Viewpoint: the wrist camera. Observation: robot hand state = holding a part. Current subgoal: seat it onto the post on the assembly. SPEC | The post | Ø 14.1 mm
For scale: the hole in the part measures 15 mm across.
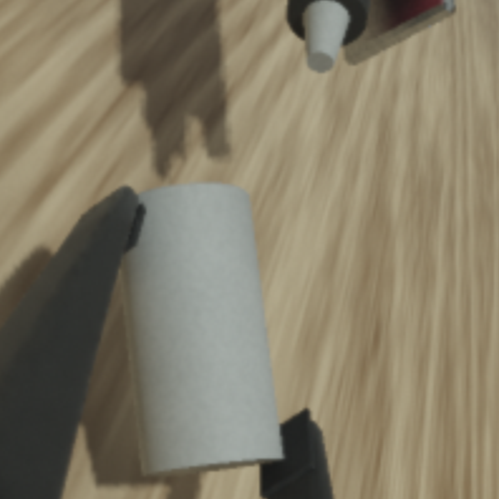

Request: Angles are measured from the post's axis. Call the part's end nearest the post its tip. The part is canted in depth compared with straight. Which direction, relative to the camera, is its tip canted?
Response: Toward the camera

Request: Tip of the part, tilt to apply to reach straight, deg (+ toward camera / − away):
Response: -25°

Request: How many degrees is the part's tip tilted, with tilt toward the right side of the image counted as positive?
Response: -17°

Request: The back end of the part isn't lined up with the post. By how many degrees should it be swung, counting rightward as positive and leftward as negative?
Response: -17°

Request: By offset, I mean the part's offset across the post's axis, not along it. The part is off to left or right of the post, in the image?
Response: Left

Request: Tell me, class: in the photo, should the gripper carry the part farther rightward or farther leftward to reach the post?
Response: It should carry it farther rightward.
